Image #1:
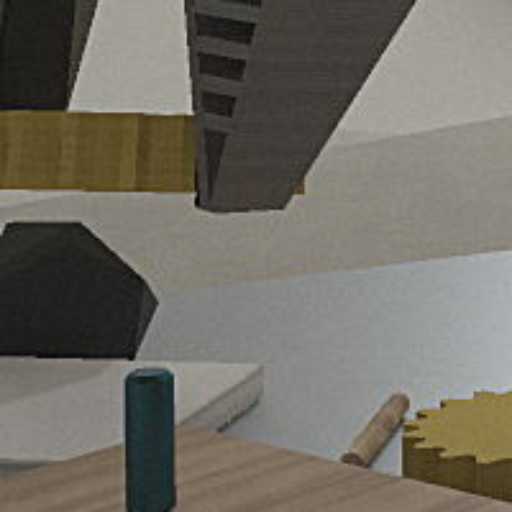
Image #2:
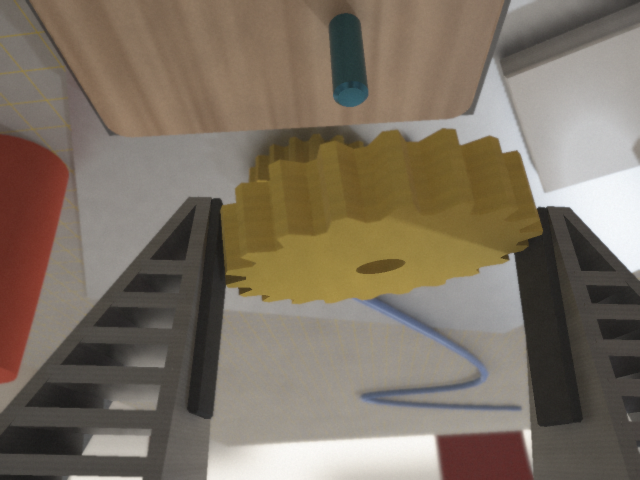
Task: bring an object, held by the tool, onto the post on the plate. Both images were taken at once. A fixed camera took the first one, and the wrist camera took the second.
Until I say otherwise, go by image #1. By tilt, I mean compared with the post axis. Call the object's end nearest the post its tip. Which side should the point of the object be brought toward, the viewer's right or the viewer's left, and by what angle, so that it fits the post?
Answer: The viewer's right, 4°

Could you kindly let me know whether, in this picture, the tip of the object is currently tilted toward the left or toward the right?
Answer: The tip is tilted toward the left.

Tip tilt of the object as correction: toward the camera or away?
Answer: As correction, the tip should be tilted 10° away from the camera.

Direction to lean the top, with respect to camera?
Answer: Toward the camera.

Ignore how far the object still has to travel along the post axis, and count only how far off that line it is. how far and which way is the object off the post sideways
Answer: 2.3 mm left

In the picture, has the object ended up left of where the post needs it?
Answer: Yes

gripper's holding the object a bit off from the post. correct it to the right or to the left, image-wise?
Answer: to the right
